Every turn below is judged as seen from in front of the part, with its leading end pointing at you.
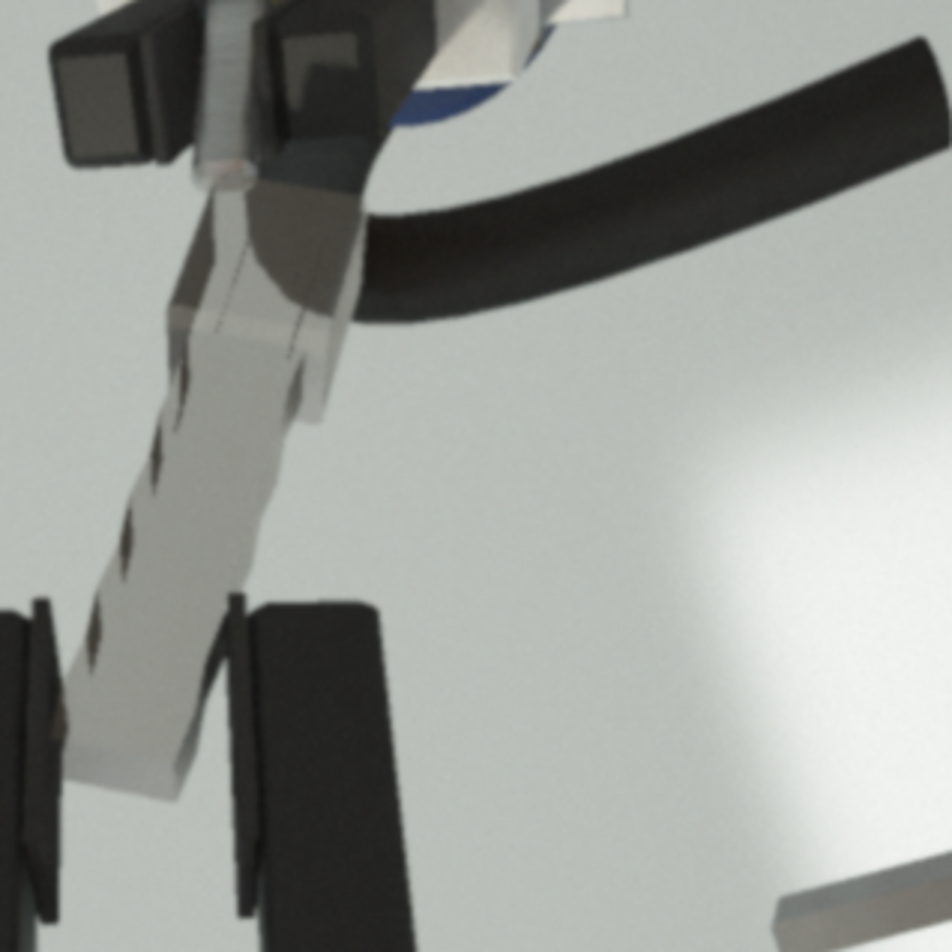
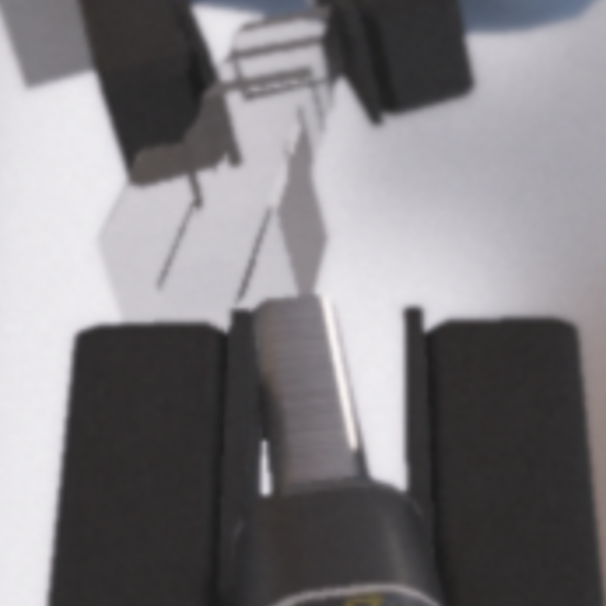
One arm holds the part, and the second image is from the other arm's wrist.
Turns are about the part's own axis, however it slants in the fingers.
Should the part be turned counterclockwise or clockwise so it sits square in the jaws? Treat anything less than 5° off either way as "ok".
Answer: ok
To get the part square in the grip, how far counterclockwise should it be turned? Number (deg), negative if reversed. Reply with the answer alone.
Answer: 0
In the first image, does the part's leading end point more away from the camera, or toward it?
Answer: Away
